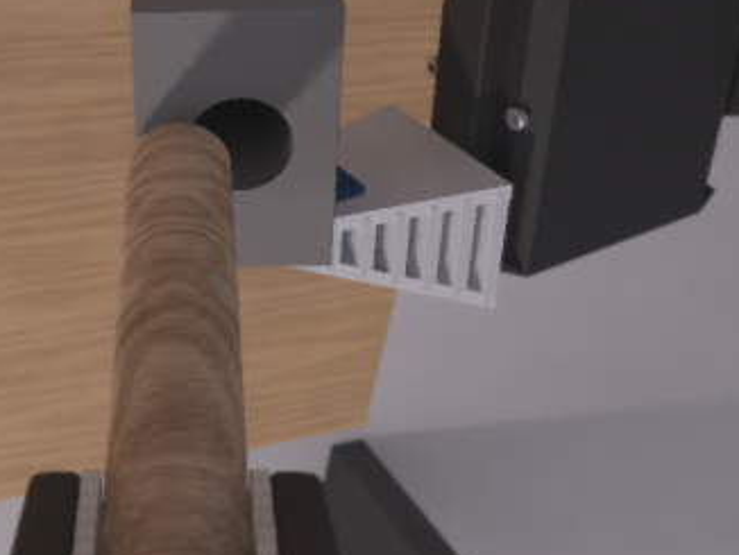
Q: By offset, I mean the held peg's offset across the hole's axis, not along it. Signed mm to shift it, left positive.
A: -10.5 mm

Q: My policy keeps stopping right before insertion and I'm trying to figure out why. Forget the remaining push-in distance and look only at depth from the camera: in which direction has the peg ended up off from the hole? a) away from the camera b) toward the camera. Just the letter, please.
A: a

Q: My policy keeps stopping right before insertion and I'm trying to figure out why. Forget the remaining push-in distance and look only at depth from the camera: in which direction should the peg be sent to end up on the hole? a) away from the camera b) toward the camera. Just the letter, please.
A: b
